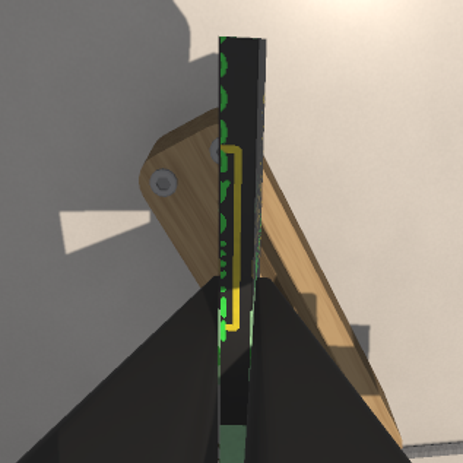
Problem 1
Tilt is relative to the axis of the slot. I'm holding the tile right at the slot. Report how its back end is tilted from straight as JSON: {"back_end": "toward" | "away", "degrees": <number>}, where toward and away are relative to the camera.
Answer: {"back_end": "toward", "degrees": 3}
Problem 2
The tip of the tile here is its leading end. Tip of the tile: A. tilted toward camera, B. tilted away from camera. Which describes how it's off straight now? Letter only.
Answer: B
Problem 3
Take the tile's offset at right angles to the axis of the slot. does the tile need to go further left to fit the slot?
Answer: no
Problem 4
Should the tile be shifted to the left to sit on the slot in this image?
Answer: No
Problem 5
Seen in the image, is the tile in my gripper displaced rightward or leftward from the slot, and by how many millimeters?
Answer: Leftward, 7.6 mm
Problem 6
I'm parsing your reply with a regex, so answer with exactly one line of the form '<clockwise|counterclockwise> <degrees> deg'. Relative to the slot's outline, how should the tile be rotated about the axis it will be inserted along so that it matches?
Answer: counterclockwise 29 deg
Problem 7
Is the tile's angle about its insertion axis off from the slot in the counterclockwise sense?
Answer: No.
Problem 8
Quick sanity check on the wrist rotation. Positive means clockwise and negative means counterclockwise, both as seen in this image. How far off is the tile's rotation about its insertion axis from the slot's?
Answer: 29°
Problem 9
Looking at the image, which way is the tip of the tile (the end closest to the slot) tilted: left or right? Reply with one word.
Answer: right
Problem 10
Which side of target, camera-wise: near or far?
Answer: Near.
